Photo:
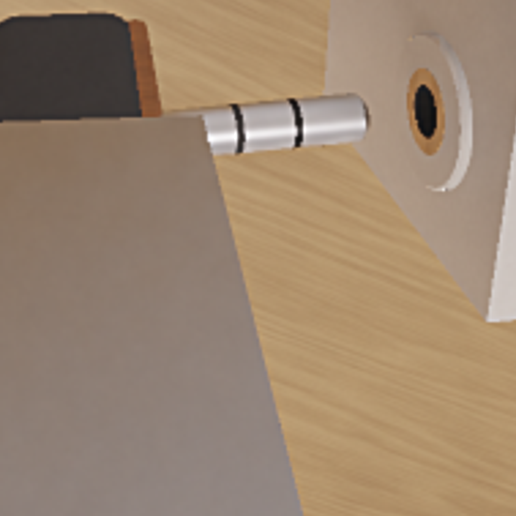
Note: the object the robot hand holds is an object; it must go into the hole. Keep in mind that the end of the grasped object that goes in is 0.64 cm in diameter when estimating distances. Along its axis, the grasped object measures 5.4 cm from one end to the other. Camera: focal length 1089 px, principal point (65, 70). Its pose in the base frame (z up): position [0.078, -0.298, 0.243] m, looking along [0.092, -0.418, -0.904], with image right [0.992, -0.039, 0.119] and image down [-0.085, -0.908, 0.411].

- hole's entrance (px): (425, 111)
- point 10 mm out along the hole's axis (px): (350, 118)

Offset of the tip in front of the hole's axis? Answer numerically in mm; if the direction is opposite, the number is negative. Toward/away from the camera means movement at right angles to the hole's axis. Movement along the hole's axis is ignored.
-0.2

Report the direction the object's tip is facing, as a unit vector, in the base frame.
[1.00, 0.00, 0.00]
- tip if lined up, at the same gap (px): (363, 117)
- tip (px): (363, 116)

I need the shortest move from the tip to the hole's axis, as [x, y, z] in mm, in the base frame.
[0.0, 0.0, 0.2]
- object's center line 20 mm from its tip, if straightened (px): (211, 130)
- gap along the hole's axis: 8.3 mm

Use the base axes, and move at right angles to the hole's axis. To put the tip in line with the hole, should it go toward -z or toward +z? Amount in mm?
+z, 0.2 mm
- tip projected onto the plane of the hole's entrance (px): (424, 111)
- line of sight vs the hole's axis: 67 degrees

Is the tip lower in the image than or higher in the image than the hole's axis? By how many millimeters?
higher, 0.1 mm
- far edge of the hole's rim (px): (414, 112)
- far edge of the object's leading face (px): (357, 117)
